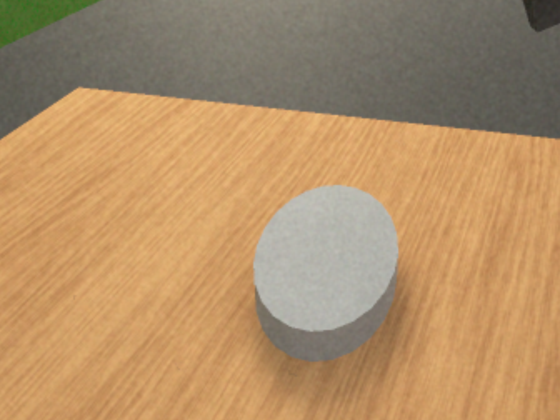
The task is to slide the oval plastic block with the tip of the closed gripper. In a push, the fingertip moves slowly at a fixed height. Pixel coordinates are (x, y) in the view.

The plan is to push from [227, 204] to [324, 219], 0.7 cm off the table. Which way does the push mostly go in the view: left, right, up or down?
right

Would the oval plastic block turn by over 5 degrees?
Yes
